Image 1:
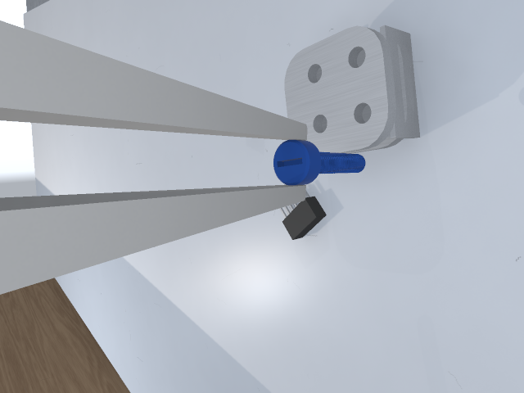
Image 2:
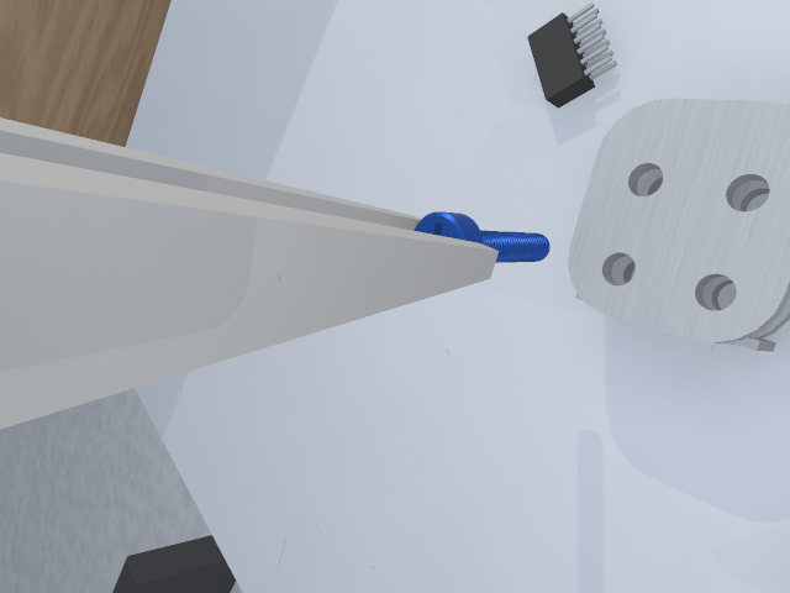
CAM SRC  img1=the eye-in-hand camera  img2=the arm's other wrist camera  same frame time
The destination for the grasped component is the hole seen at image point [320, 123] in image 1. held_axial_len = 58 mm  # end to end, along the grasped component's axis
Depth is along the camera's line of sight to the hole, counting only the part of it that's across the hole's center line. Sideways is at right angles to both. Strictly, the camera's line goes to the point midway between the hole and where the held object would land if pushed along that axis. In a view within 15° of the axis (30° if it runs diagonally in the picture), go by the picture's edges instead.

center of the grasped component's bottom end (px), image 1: (357,163)
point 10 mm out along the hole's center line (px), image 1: (308,123)
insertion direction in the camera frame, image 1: [0.76, -0.11, 0.65]
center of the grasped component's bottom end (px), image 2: (537,247)
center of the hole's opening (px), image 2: (645,179)
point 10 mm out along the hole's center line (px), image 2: (633,172)
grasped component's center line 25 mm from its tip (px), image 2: (499,247)
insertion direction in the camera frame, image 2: [0.67, 0.08, 0.74]
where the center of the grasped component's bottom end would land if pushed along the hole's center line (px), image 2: (548,250)
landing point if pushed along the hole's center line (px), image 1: (366,162)
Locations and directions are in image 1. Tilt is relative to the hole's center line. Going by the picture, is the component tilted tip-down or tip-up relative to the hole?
tip-down
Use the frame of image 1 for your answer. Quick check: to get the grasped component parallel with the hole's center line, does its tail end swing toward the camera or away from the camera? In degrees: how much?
away, 7.2°
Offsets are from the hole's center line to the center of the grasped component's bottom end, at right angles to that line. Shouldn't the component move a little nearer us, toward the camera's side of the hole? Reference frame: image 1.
No
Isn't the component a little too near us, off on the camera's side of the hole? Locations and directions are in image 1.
Yes
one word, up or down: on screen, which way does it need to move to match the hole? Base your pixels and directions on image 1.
up
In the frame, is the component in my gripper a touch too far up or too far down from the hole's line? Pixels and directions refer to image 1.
down
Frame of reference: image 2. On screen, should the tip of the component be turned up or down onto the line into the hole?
down
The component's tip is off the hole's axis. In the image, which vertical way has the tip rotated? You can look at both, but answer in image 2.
Up
